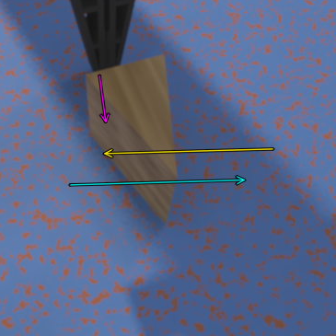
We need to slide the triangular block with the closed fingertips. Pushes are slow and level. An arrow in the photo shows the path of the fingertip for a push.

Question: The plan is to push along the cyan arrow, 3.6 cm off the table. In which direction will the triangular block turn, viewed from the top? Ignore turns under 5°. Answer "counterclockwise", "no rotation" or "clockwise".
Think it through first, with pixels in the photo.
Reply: The push goes from (70, 184) to (244, 180).
In the photo, it goes mostly right.
The center of mass is at (138, 130). Projected to the push's height, it's at (140, 110).
The push's line passes below the center of mass.
Pushing right, below the center of mass, turns it counterclockwise.
Answer: counterclockwise
